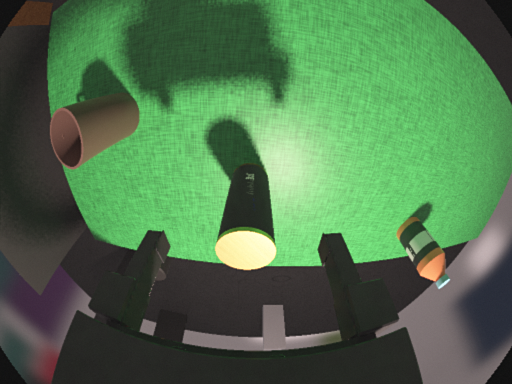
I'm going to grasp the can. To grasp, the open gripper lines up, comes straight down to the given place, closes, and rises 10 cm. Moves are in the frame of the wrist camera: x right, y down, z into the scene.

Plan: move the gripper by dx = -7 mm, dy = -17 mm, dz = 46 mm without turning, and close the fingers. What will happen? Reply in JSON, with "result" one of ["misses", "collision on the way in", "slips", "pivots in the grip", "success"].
{"result": "slips"}

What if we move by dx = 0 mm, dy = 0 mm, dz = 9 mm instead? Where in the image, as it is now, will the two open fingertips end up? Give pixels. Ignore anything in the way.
[172, 235] and [315, 237]

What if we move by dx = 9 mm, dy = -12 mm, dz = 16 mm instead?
[186, 219] and [325, 219]

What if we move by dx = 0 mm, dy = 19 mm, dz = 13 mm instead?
[176, 257] and [312, 260]

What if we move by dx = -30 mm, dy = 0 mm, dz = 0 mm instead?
[135, 235] and [276, 242]
